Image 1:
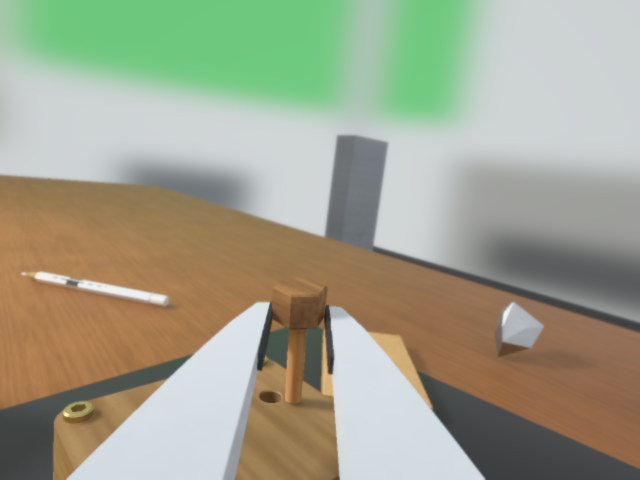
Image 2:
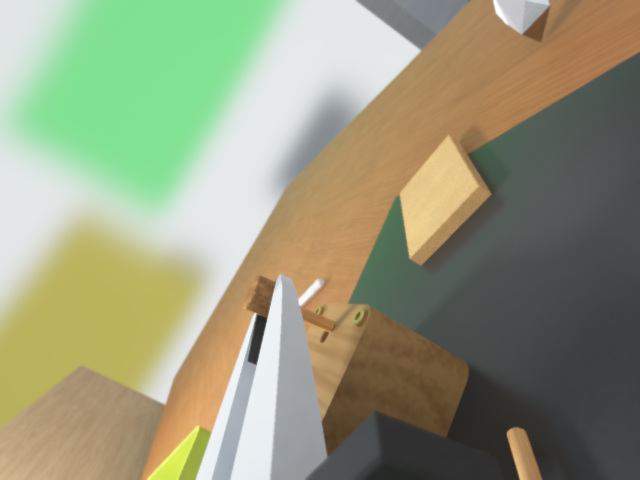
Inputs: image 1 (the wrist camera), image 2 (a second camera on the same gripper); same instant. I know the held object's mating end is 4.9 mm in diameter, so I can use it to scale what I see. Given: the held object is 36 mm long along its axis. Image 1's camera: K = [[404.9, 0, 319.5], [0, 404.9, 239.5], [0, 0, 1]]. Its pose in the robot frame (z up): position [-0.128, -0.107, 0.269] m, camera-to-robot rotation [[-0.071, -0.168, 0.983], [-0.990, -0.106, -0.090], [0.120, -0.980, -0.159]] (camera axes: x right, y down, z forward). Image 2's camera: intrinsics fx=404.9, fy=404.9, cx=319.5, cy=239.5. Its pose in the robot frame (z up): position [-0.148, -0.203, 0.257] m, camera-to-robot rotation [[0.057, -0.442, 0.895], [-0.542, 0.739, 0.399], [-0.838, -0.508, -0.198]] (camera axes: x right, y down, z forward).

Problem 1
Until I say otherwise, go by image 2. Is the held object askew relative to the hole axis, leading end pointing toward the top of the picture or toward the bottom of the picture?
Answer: Up

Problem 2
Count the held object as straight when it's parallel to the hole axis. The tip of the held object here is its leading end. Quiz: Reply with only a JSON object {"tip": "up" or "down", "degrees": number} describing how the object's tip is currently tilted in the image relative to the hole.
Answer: {"tip": "up", "degrees": 5.4}

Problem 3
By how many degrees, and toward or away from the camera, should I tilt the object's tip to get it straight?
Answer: 2.6 degrees, toward the camera.

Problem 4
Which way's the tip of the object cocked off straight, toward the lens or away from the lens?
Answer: Away

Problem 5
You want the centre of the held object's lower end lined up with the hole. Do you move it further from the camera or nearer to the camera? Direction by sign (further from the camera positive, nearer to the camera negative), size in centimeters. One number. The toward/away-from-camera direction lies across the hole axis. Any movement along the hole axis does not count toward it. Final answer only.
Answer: +0.55

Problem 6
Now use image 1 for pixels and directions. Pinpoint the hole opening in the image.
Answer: (270, 396)

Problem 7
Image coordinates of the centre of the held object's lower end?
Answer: (293, 400)

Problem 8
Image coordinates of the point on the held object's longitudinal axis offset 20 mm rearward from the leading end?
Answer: (297, 339)

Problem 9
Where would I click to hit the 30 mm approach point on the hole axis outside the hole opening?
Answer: (281, 300)

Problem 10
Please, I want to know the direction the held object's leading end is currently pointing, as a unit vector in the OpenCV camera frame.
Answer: [-0.07, 0.97, 0.25]

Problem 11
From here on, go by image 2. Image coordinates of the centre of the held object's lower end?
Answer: (333, 327)

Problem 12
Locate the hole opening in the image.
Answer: (324, 335)

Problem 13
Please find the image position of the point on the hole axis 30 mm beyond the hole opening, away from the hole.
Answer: (262, 300)

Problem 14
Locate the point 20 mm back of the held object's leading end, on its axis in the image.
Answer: (289, 308)

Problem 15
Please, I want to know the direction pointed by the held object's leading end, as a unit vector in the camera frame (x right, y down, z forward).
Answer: [0.87, 0.43, 0.26]

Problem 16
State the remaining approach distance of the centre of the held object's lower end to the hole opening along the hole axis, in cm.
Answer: 0.03 cm

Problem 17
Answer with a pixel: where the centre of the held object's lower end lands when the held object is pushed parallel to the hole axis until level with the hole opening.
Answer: (333, 327)

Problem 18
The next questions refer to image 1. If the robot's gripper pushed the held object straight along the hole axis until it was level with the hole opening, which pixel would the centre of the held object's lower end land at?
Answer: (293, 401)

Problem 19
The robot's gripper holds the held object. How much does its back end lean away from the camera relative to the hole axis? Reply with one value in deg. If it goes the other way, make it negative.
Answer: -5.3

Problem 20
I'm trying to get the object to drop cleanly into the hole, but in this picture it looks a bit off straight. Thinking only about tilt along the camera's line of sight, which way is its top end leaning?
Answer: Toward the camera
